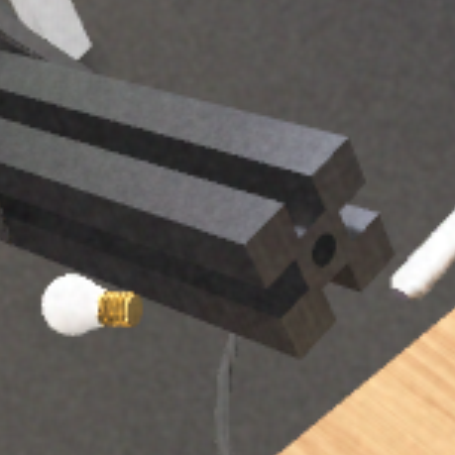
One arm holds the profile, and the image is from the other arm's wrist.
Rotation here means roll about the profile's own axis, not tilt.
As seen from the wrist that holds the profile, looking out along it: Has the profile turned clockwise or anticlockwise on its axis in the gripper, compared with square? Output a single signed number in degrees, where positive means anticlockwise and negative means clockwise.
-4
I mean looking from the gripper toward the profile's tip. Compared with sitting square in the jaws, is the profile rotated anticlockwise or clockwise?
clockwise
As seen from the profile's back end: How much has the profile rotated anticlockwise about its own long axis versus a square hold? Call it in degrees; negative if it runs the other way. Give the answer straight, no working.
-4
